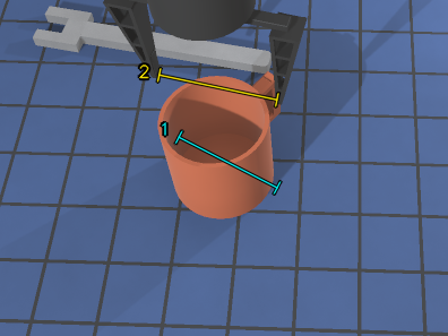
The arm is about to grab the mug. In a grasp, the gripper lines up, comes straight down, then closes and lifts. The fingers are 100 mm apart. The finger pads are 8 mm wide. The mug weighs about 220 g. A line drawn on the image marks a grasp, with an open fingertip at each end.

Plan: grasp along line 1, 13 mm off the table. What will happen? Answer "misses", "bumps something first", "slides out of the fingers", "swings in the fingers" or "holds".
holds
